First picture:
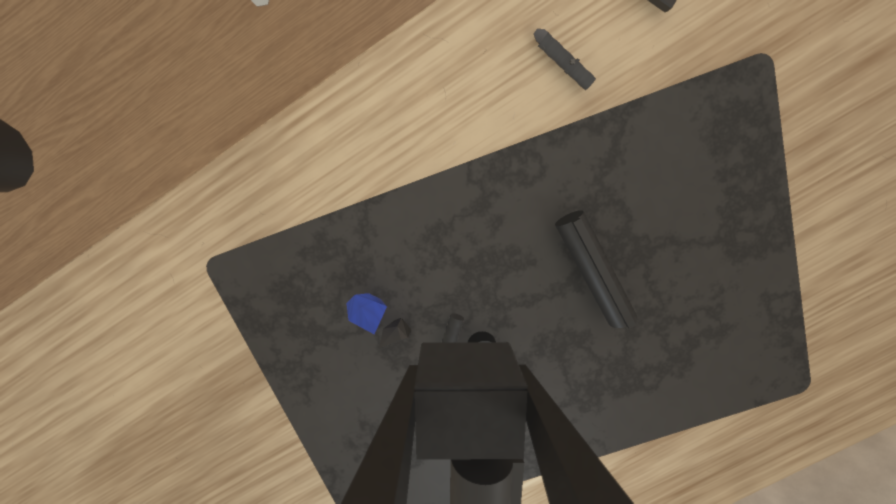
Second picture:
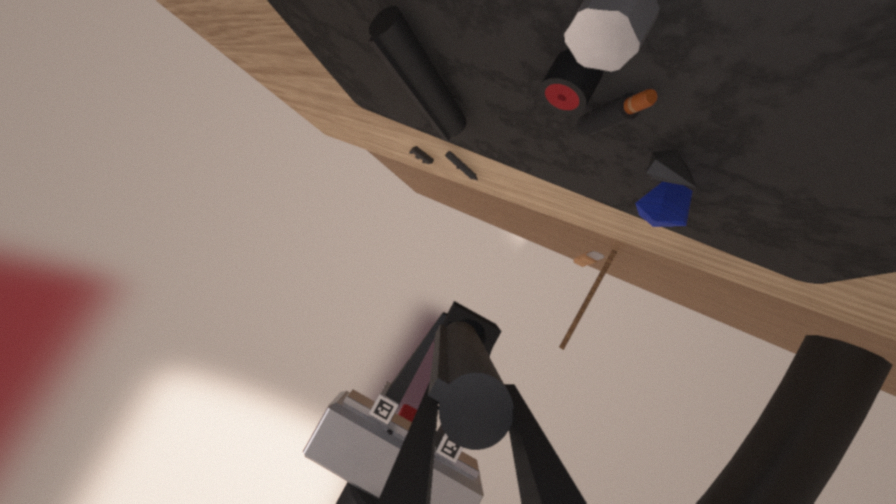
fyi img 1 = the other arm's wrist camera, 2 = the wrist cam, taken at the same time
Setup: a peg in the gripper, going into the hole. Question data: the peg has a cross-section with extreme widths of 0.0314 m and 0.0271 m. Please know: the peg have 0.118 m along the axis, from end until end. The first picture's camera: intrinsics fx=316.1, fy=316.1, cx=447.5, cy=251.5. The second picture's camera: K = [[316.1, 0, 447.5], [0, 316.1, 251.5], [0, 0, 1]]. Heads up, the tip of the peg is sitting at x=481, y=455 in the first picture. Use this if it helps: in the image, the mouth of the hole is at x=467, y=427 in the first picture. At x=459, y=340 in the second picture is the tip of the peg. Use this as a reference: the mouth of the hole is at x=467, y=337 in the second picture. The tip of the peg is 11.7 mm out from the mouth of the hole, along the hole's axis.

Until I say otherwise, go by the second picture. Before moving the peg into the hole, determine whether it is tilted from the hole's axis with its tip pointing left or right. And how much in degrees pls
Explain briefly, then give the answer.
Tip at x=459, y=340
50 mm back along its center line: x=463, y=359
If it were straight, that would be at x=461, y=360
The difference has a component of 2.3 px right
At about 1.74 px/mm, that's 2.3 / 1.74 = 1.3 mm
Its tail end leans asin(1.3 / 50) = 1° that way, so its tip points left
=> Left, 1°
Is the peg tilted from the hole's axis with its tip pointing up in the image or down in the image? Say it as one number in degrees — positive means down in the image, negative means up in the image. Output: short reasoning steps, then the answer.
Tip at x=459, y=340
50 mm back along its center line: x=463, y=359
If it were straight, that would be at x=461, y=360
The difference has a component of 1.9 px up in the image
At about 1.77 px/mm, that's 1.9 / 1.77 = 1.1 mm
Its tail end leans asin(1.1 / 50) = 1° that way, so its tip points down in the image
=> 1
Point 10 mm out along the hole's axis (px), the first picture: x=467, y=447
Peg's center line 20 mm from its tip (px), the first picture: x=480, y=492
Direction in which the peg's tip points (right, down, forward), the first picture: [0.01, -0.97, -0.23]
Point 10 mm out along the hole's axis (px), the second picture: x=468, y=340
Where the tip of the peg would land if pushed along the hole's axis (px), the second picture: x=459, y=336
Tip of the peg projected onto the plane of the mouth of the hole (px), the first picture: x=482, y=432
